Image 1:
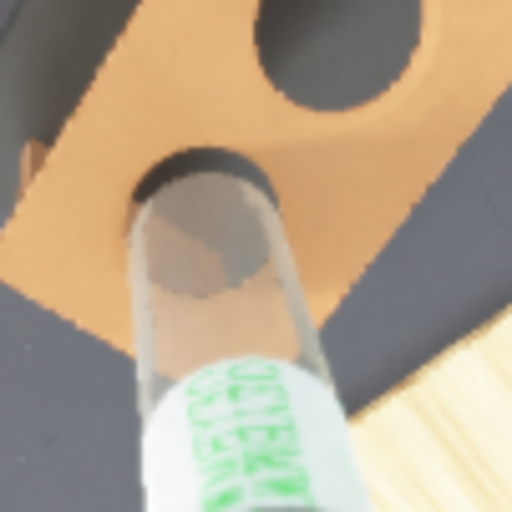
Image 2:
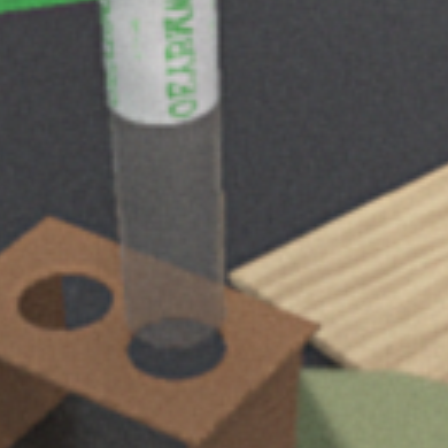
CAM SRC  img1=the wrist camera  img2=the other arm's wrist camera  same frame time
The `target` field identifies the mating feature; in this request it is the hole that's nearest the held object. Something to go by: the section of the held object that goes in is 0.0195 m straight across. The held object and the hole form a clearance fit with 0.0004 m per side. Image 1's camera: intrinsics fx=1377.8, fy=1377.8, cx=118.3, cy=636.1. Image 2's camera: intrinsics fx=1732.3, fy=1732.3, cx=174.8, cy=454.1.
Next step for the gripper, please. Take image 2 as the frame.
It's lined up and straight, so slide it straight in.
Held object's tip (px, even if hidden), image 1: (205, 247)
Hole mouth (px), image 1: (203, 227)
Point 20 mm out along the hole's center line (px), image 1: (216, 291)
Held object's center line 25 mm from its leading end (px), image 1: (222, 334)
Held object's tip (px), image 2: (175, 319)
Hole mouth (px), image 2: (176, 344)
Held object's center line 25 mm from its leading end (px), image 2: (170, 214)
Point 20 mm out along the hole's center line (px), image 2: (172, 263)
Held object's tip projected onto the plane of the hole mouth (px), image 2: (177, 345)
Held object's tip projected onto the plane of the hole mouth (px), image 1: (201, 228)
